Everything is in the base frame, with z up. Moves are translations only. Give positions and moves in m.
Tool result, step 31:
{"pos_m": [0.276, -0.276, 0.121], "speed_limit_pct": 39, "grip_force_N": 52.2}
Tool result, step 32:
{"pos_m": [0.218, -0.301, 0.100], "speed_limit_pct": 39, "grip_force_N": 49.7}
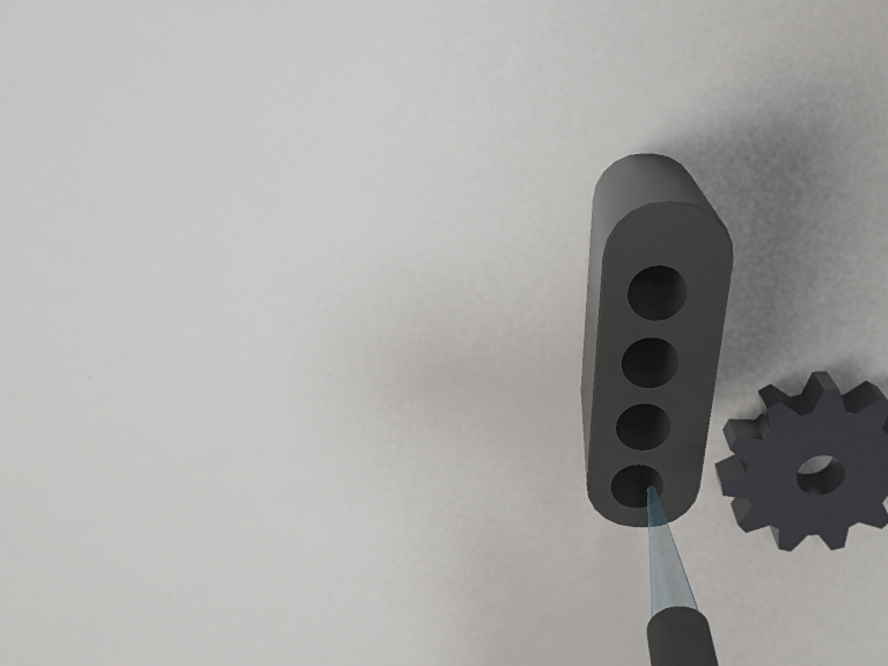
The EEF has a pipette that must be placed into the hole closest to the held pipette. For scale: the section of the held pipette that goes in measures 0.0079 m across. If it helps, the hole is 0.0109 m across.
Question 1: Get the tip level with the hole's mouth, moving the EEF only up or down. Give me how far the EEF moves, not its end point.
[0.000, 0.000, -0.007]

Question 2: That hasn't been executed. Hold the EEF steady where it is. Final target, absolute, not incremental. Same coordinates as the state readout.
[0.218, -0.301, 0.100]

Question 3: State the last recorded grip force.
49.7 N

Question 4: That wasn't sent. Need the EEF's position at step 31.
[0.276, -0.276, 0.121]

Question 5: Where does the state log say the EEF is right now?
[0.218, -0.301, 0.100]
